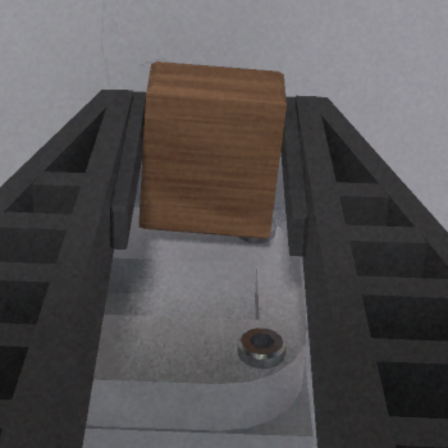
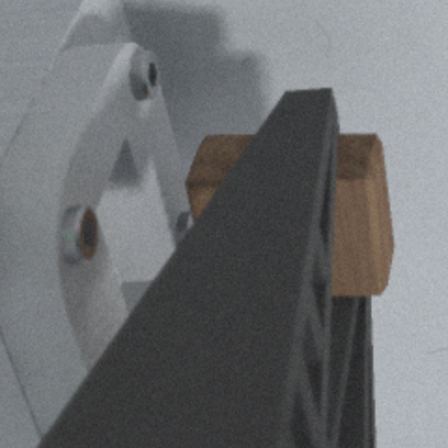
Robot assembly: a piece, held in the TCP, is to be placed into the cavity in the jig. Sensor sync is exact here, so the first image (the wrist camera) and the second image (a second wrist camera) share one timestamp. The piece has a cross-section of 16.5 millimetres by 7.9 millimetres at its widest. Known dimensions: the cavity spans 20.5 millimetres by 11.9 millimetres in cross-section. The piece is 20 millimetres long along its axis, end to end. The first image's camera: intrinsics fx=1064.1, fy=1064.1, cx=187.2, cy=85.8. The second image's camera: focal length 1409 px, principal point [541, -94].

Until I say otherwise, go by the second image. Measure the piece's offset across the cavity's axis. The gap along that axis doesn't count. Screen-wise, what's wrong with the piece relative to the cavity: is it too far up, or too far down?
It's too far up on the screen.
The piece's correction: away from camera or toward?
Toward the camera.
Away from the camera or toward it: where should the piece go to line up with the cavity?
Toward it
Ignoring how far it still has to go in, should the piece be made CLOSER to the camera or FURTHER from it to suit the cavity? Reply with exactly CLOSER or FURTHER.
CLOSER
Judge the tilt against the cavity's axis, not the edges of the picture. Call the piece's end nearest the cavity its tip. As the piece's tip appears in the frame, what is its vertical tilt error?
Tip tilted up
